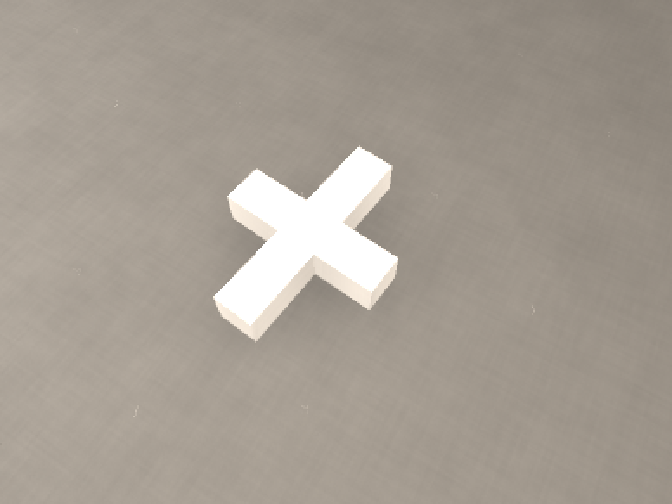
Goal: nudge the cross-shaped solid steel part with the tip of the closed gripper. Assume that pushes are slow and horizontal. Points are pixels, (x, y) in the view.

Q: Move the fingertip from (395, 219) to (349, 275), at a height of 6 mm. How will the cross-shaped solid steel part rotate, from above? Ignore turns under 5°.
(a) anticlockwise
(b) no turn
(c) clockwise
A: c
